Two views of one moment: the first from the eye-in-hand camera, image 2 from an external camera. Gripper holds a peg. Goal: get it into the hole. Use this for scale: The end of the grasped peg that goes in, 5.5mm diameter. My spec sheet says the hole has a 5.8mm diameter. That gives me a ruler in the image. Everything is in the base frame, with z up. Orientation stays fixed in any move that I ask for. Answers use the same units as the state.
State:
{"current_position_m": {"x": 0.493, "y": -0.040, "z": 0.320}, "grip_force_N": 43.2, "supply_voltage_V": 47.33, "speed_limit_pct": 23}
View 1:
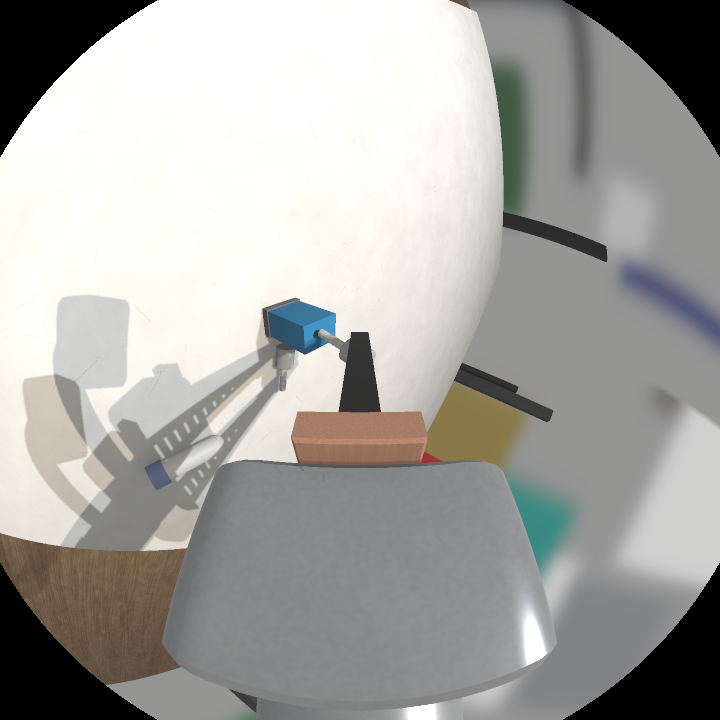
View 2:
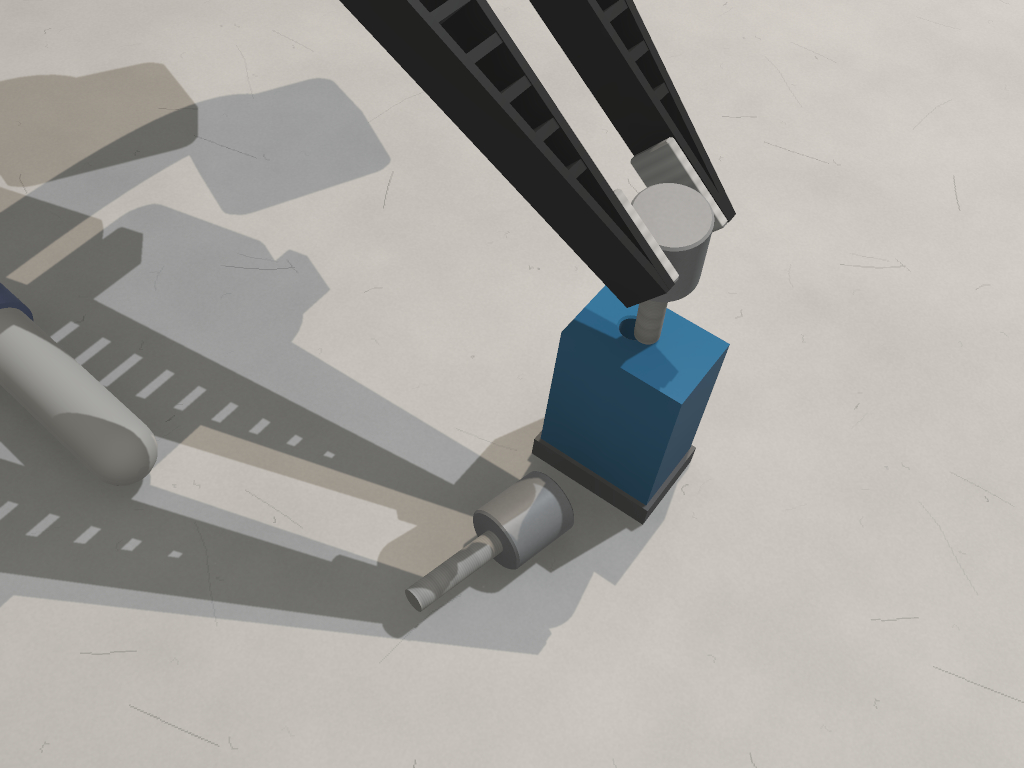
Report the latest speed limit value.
23%

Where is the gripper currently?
{"x": 0.493, "y": -0.040, "z": 0.320}
